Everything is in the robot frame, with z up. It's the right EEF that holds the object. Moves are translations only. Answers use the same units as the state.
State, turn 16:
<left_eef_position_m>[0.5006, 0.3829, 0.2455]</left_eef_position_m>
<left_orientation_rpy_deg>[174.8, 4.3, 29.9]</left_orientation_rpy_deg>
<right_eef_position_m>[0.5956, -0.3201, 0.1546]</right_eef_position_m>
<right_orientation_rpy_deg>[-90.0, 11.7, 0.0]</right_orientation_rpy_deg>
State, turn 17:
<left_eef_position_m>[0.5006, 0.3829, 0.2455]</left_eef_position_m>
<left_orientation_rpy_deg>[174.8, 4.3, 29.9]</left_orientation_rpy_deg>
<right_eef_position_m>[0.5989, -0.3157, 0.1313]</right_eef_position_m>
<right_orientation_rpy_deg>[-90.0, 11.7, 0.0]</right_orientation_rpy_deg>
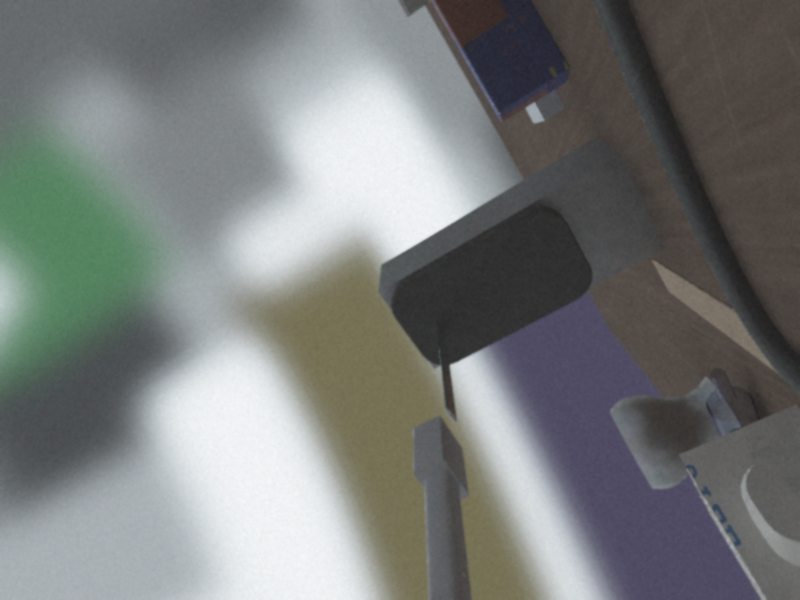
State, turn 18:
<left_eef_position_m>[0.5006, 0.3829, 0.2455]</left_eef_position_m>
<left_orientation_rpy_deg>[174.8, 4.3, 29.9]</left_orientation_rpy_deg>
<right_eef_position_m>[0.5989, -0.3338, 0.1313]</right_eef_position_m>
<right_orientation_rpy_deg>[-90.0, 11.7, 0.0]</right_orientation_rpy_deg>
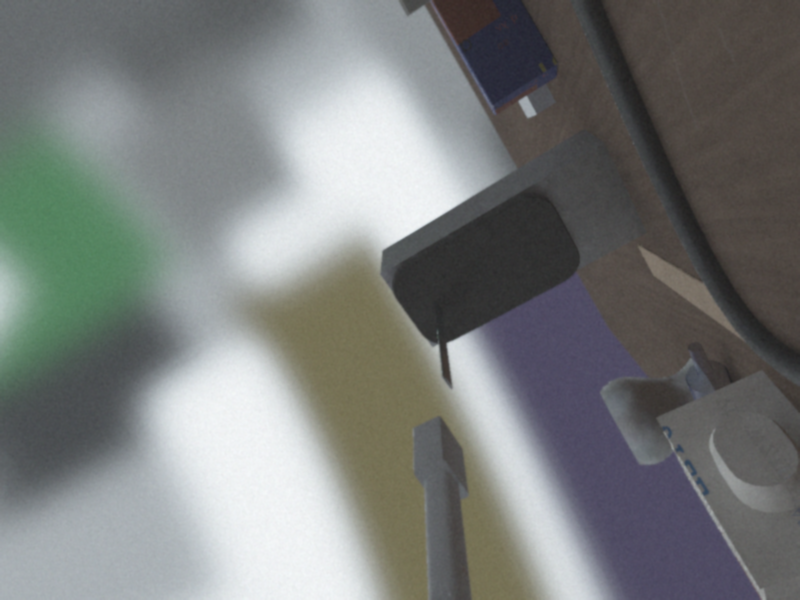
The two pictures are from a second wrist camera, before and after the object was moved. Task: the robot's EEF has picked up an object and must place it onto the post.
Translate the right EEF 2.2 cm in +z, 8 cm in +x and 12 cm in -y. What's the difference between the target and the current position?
[0.0800, -0.1200, 0.0220]

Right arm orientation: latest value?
[-90.0, 11.7, 0.0]
